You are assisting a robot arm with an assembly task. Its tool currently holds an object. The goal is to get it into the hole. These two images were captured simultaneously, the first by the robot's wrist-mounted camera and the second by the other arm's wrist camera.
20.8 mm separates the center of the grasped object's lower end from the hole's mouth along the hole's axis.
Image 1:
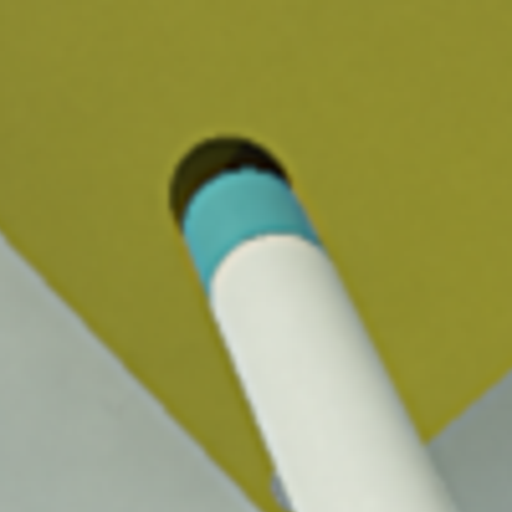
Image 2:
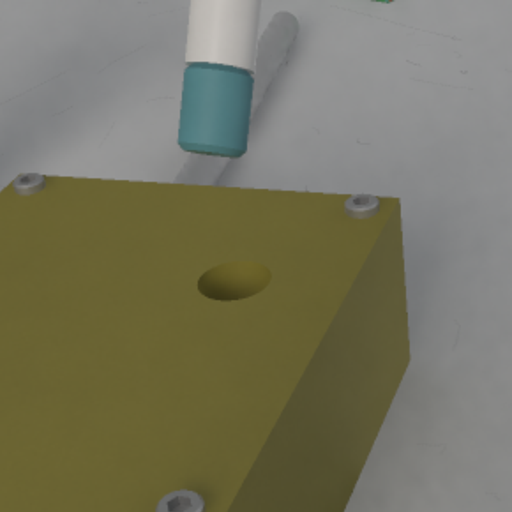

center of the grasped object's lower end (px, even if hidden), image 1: (243, 221)
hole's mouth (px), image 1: (231, 198)
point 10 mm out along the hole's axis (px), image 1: (215, 200)
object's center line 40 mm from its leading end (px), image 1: (351, 460)
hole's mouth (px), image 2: (234, 280)
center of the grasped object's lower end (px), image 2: (211, 153)
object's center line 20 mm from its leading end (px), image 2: (224, 22)
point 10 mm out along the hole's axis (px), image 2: (225, 227)
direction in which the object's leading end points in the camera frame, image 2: [-0.12, 0.98, 0.16]
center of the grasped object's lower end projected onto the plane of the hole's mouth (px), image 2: (231, 267)
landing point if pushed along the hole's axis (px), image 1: (272, 213)
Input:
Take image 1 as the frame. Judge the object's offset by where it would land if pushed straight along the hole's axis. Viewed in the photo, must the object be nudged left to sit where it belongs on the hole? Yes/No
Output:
Yes
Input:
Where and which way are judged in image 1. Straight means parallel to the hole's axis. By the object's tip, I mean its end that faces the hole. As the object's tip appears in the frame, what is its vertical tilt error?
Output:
Tip tilted up
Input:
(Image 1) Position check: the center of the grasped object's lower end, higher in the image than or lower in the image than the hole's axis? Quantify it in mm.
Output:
lower, 1.6 mm
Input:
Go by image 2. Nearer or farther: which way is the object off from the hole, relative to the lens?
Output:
Farther
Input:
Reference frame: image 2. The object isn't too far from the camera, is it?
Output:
Yes, it is.
